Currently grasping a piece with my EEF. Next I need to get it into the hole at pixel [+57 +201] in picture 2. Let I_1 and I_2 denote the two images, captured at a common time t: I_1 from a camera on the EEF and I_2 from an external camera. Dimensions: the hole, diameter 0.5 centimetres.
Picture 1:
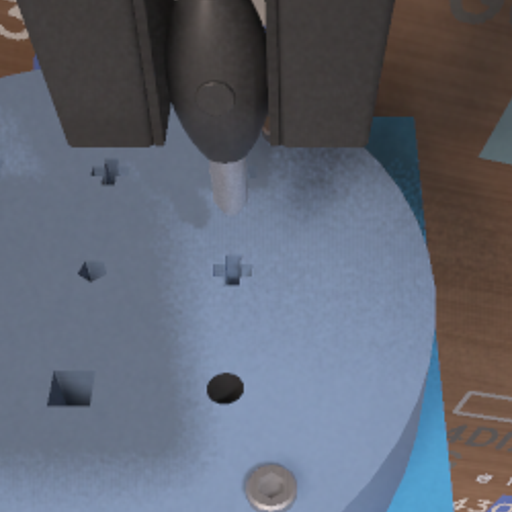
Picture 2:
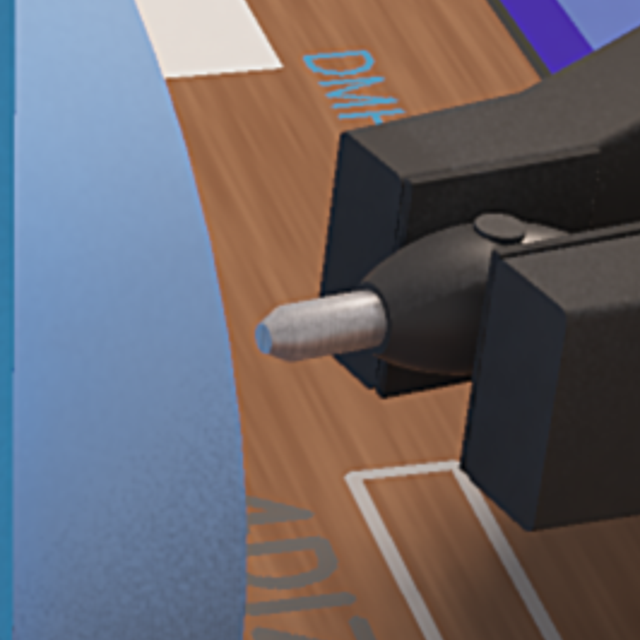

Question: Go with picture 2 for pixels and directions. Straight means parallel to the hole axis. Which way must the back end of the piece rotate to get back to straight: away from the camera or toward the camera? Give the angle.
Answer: Toward the camera, 3°
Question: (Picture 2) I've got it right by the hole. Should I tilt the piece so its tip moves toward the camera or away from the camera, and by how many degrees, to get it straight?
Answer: Tip away from the camera, 3°
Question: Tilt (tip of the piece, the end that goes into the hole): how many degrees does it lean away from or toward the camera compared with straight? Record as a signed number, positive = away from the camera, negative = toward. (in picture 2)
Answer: -3°
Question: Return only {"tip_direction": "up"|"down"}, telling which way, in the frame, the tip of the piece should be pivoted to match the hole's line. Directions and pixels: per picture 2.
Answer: {"tip_direction": "down"}
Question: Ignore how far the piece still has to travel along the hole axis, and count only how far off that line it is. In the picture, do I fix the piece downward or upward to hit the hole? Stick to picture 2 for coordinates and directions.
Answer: Fix it upward in the picture.
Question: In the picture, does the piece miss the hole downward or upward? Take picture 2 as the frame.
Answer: It misses downward in the picture.
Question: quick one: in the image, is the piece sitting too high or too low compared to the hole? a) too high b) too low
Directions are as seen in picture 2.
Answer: b
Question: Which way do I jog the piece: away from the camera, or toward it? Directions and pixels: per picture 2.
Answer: toward
